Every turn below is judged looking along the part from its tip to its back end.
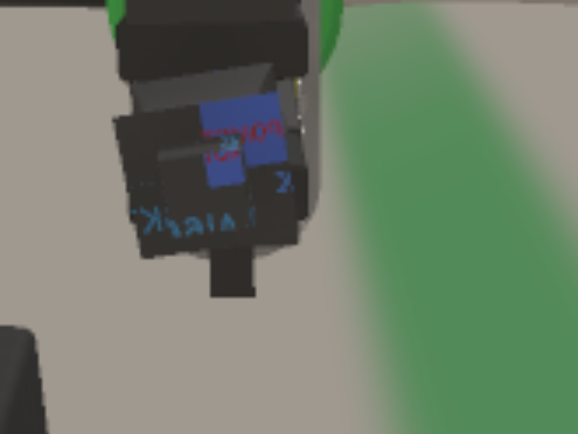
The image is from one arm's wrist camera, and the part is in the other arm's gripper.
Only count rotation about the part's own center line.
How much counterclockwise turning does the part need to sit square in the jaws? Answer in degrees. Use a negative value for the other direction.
-7.4

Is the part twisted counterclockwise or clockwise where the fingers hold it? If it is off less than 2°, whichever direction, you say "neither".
counterclockwise
